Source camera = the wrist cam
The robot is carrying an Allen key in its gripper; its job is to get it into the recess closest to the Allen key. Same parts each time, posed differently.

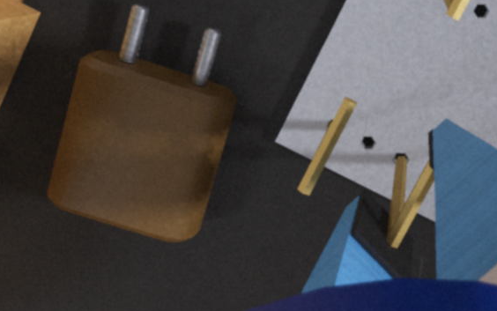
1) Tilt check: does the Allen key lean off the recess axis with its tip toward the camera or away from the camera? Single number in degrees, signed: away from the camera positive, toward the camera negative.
0.0
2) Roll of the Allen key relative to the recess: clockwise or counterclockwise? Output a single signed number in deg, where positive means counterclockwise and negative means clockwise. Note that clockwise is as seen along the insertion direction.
0.0
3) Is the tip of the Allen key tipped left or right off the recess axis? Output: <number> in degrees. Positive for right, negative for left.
0.0
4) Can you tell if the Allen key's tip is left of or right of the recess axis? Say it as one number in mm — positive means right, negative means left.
0
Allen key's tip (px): [401, 160]
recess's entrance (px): [400, 159]

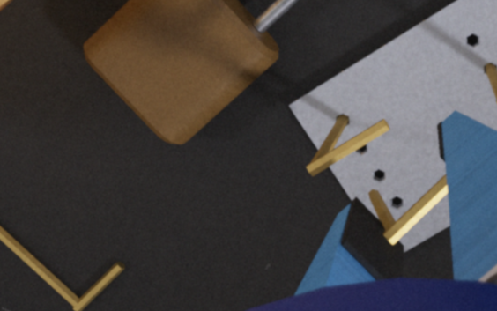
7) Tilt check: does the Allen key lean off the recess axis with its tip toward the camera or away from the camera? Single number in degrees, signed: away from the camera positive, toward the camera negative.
+11.3
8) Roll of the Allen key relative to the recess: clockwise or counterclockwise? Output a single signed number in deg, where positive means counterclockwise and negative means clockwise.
+10.4
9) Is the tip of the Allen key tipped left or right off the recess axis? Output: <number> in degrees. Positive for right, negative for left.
-6.0
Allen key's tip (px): [373, 194]
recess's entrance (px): [378, 175]

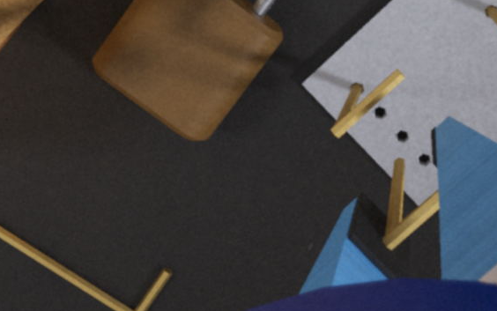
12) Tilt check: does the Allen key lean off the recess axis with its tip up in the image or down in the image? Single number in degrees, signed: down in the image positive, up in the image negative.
0.0
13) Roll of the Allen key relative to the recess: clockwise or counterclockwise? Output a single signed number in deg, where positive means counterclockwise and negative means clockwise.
0.0
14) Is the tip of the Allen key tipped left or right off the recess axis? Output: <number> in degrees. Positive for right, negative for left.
0.0
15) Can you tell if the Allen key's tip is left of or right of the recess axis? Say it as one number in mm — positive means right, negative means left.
0
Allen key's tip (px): [399, 162]
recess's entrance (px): [402, 136]
